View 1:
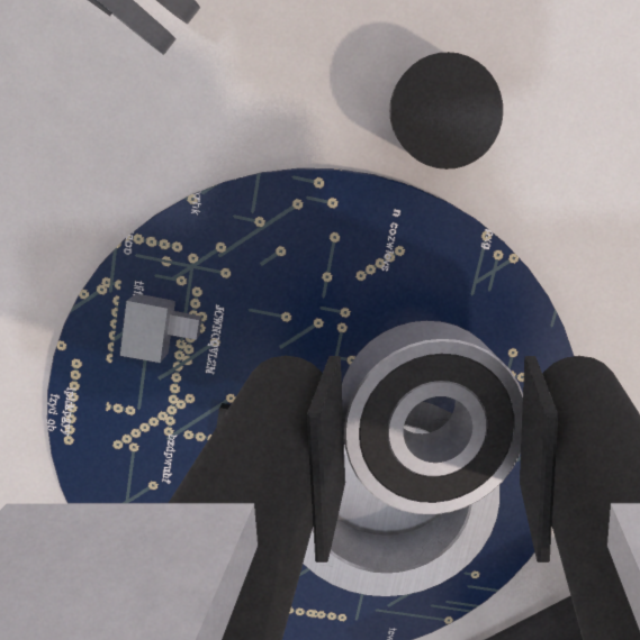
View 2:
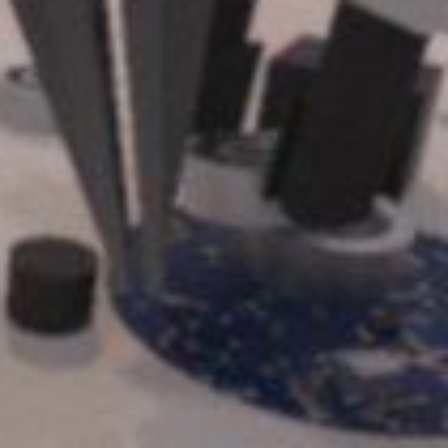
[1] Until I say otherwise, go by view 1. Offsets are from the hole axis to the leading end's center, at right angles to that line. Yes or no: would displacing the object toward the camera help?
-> No

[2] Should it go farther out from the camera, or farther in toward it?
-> Farther out from the camera, 19.1 mm.

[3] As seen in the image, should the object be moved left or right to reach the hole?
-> Left

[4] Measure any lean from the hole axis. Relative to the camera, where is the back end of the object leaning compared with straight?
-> Toward the camera

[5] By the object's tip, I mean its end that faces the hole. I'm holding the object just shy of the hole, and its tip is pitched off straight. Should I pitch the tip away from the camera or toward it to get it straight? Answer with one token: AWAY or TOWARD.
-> TOWARD

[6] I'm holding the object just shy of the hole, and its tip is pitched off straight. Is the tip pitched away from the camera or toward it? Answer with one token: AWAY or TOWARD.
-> AWAY

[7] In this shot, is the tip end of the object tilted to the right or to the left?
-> It's tilted to the left.

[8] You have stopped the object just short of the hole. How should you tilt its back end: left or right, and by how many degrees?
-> Left, 7°

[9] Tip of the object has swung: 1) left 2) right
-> 1
